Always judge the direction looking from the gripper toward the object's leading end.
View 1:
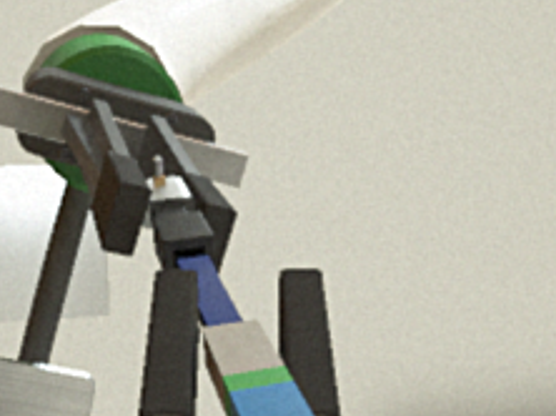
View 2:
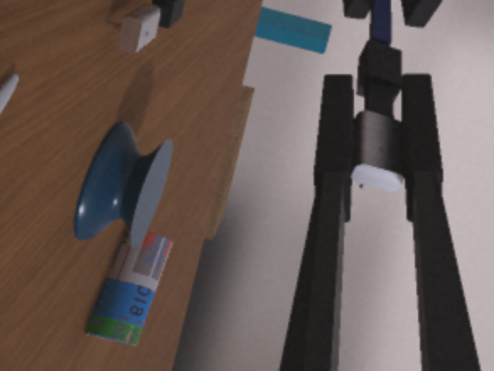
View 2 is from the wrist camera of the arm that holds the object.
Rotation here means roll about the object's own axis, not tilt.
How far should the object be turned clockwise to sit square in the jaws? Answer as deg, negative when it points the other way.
-21.9
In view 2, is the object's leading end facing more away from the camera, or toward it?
Away
